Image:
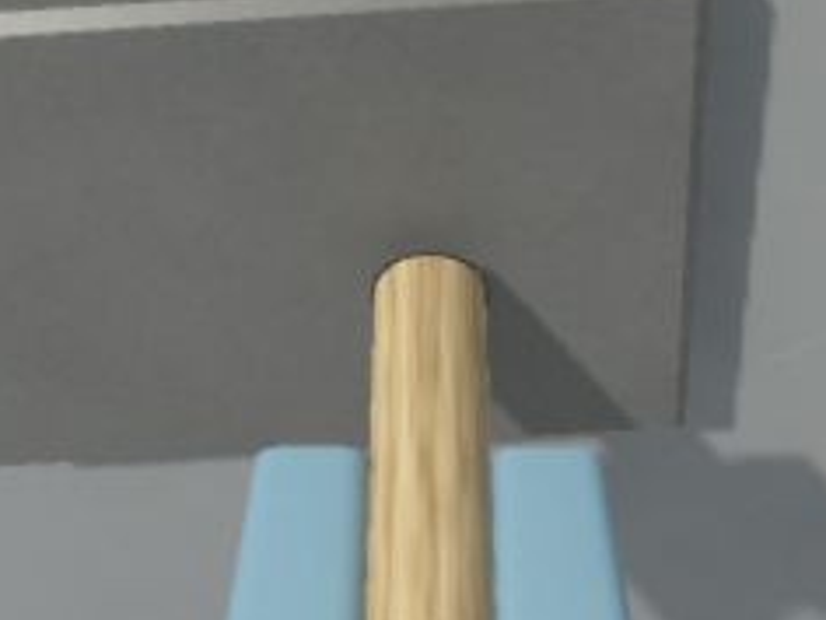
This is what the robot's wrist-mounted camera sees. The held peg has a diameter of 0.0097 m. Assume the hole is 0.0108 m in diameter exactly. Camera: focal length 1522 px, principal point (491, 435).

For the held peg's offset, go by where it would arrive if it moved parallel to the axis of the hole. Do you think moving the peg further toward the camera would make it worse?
Yes
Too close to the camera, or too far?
Too close.
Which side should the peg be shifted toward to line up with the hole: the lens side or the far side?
the far side
